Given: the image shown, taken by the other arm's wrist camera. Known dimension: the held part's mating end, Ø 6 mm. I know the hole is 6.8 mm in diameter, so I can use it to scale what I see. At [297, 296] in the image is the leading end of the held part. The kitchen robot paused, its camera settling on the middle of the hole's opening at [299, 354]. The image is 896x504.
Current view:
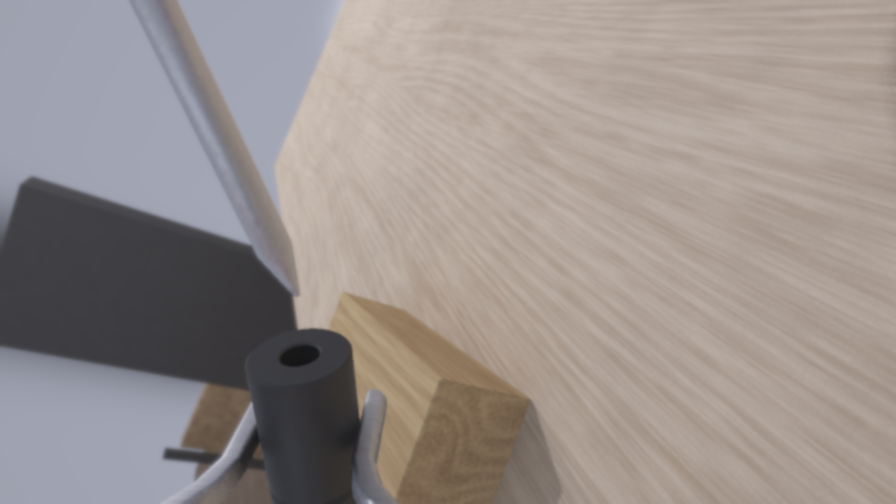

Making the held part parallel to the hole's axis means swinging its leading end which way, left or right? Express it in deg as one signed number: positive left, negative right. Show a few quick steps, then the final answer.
Leading end at [297, 296]
30 mm back along its center line: [214, 124]
If it were straight, that would be at [271, 114]
The difference has a component of 60.3 px left
At about 7.17 px/mm, that's 60.3 / 7.17 = 8.4 mm
Its tail end leans asin(8.4 / 30) = 16° that way, so its leading end points right
Final answer: 16
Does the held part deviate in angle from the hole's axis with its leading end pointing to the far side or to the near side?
near side
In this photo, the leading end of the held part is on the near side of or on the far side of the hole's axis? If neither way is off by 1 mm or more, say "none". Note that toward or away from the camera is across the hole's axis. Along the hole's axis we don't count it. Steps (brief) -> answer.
Leading end at [297, 296], hole at [299, 354]
Gap along the axis ≈ 10.5 mm
Pushed straight in, it lands at [305, 349]
Its miss has a component of 3.9 px to the far side
Scale that way ≈ 3.05 px/mm
Offset = 3.9 / 3.05 = 1.3 mm
Final answer: far side
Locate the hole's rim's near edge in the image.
[301, 364]
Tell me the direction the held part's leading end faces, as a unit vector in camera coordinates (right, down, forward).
[0.34, 0.89, 0.30]
